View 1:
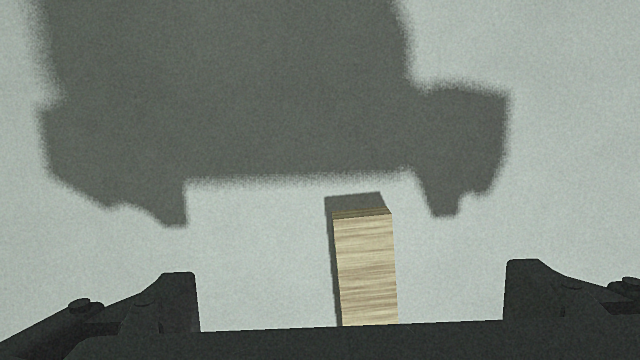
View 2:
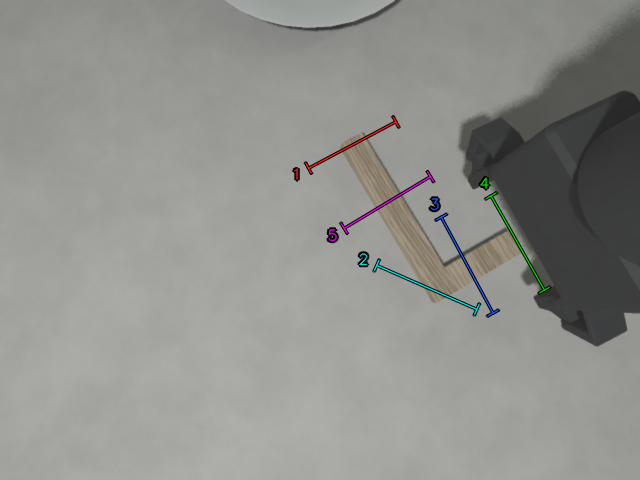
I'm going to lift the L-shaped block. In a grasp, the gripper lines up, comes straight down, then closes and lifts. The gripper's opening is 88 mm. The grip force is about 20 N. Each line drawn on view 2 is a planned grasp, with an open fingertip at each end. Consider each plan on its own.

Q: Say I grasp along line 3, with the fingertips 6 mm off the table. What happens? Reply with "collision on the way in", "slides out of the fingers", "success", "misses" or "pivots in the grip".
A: success

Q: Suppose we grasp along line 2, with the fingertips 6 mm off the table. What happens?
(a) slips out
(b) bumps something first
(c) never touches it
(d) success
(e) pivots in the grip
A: a
